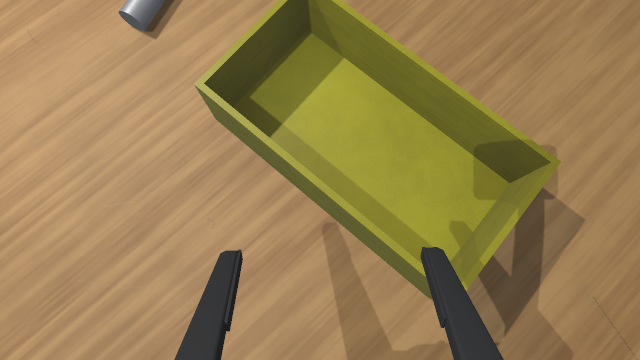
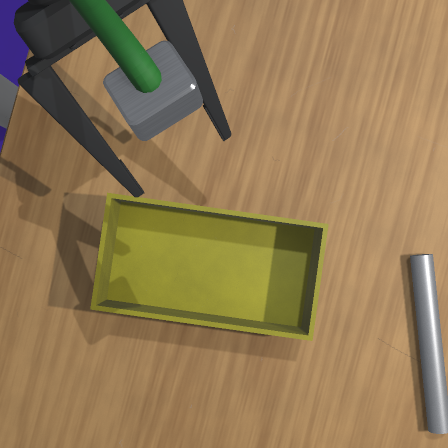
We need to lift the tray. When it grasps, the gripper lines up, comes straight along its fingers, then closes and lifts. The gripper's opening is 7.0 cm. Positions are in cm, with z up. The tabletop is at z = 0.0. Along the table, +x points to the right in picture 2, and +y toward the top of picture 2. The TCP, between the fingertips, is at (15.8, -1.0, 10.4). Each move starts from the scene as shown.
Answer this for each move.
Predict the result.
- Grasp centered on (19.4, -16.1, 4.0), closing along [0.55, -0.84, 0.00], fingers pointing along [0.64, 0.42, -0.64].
A finger hits the tray on the way in.
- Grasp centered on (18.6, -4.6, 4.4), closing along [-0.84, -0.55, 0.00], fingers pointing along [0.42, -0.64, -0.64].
It swings in the fingers, since they grip too far from its center of mass.
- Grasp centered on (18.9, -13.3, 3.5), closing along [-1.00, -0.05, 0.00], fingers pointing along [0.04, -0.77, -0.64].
A finger hits the tray on the way in.
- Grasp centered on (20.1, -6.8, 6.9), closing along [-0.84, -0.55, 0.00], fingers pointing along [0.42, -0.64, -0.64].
The fingers miss it, and close on air.
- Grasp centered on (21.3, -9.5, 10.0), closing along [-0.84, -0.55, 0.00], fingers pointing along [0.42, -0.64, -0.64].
The fingers miss it, and close on air.
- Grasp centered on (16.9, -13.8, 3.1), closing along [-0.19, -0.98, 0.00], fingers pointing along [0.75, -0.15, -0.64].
It's held firmly, and lifts cleanly.
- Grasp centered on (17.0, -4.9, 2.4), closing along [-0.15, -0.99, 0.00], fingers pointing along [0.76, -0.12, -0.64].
It's held firmly, and lifts cleanly.
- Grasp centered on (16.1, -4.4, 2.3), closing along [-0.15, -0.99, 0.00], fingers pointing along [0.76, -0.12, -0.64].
It's held firmly, and lifts cleanly.
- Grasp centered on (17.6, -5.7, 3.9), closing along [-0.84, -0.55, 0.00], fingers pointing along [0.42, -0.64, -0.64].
It swings in the fingers, since they grip too far from its center of mass.
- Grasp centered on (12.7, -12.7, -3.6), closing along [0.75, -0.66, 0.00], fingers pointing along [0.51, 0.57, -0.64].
A finger hits the table on the way in.
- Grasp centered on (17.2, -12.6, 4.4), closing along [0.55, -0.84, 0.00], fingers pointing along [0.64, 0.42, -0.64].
It swings in the fingers, since they grip too far from its center of mass.
